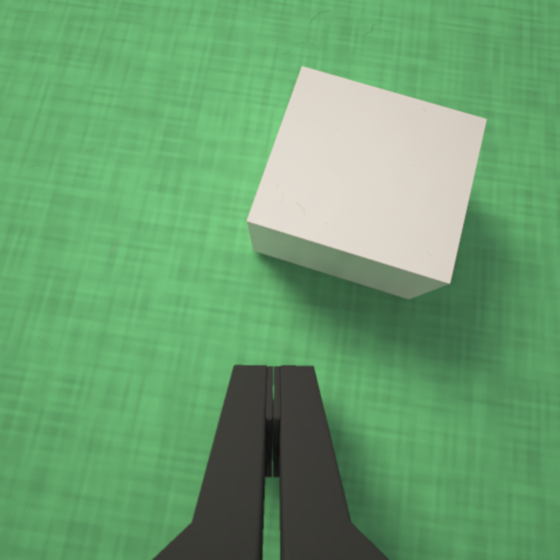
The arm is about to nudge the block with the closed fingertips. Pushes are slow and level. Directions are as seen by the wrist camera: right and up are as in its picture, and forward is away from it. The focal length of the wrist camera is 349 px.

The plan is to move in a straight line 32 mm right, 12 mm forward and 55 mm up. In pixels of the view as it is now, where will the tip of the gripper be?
(371, 214)

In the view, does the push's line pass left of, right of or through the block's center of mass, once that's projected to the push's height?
Right of it

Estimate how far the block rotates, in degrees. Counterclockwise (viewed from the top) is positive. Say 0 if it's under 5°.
17
